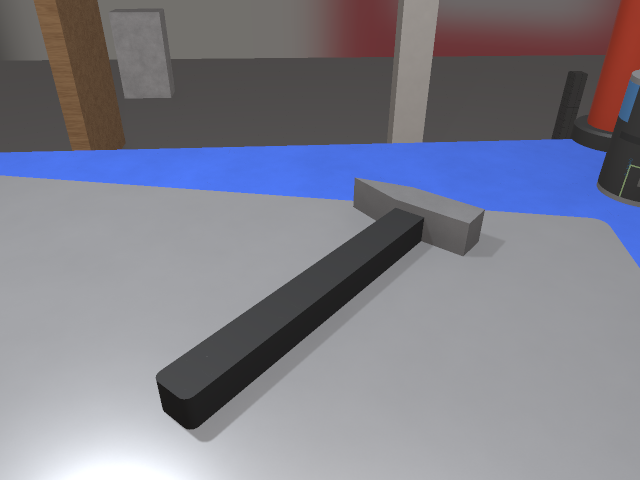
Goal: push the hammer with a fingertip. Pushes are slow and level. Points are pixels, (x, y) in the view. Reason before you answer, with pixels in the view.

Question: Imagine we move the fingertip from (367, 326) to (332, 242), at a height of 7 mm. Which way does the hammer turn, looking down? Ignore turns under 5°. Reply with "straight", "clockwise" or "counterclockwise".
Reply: Center of mass: (411, 222)
Looking along the push, its line passes 67 mm left of the center of mass.
Pushing on the left turns it clockwise.
Answer: clockwise
